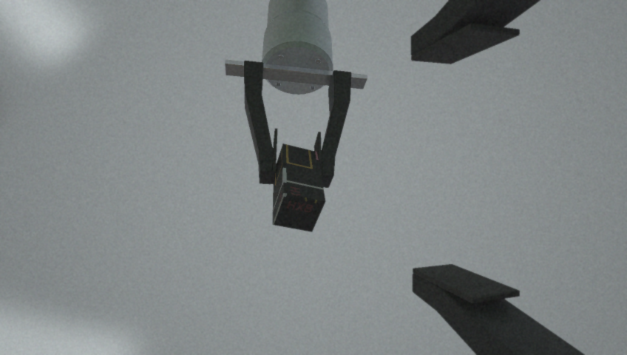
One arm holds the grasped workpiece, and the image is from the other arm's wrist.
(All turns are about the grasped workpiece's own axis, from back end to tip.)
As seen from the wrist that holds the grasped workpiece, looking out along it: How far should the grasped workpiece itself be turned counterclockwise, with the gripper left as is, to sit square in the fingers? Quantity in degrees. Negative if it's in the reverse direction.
-11
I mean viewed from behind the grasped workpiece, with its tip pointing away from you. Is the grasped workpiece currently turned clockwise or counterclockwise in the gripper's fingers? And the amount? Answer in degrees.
11 degrees counterclockwise
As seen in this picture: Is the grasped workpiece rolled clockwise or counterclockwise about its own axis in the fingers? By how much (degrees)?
11 degrees clockwise
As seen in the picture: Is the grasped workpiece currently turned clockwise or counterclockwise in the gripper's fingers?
clockwise
